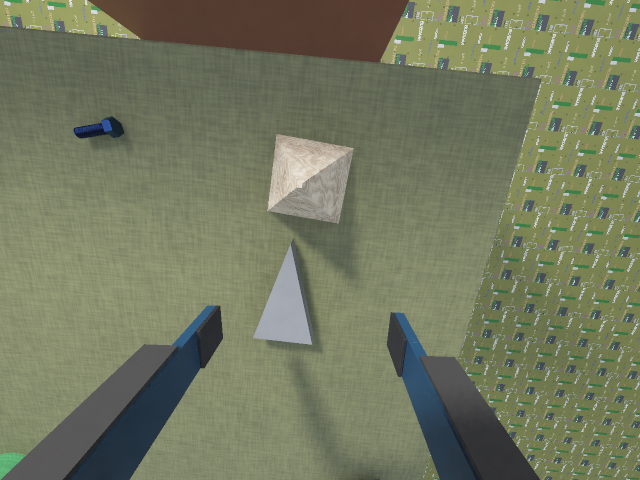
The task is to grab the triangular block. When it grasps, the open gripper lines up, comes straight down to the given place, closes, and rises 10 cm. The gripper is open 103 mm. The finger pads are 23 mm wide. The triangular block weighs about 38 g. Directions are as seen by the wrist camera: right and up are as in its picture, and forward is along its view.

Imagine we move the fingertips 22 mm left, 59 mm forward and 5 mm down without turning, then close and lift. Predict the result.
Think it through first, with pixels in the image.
Open fingertips: [223, 304] and [342, 309]
Their height above the table: 14 mm
Way in: clear.
The fingers overlap it by 4 mm from their tips.
Width at the pads: 39 mm
Once gripped, the pads press on it about 15° from head-on.
Weight: about 38 g
Center of mass: [286, 305], 2 mm horizontally from the middle of where it's gripped
The pads can hold that.
Answer: It's held firmly, and lifts cleanly.

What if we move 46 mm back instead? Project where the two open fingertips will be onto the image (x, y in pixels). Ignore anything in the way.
[179, 357] and [418, 368]

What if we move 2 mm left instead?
[219, 321] and [385, 328]

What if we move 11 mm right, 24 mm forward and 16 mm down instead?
[250, 332] and [394, 338]

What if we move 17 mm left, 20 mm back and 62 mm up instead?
[177, 218] and [367, 225]
